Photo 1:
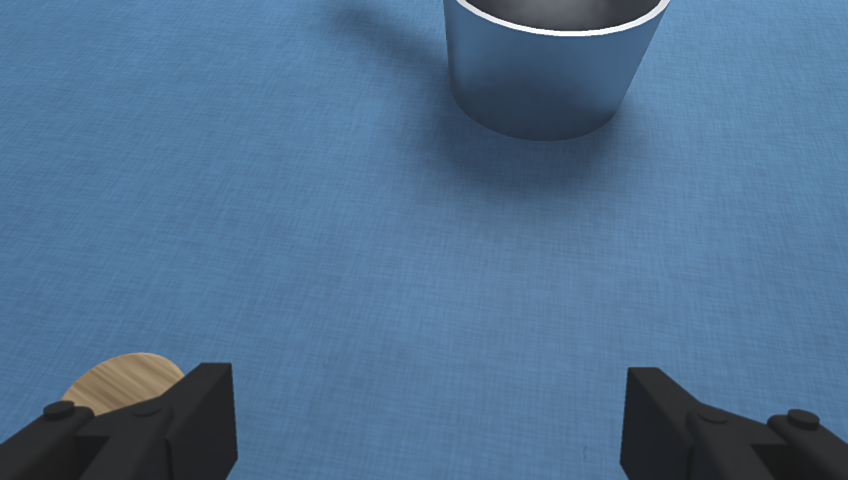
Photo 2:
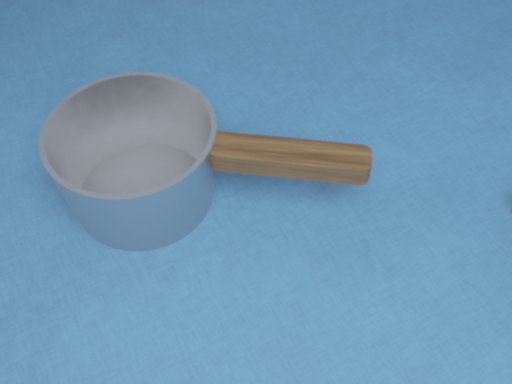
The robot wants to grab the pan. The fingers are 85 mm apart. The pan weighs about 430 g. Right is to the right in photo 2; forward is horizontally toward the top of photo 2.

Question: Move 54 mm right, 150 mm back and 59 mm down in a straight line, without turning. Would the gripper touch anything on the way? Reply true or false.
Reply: false
